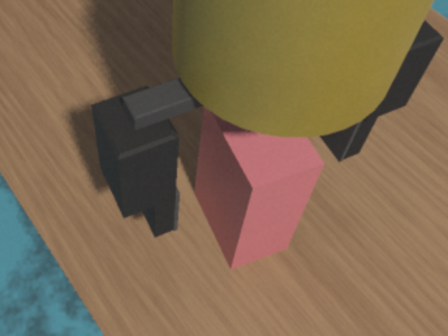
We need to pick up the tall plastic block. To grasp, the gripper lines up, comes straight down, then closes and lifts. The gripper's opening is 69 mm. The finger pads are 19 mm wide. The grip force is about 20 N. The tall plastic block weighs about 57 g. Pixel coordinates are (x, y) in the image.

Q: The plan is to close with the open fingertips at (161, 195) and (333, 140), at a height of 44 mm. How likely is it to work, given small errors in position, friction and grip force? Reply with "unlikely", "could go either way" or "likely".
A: likely
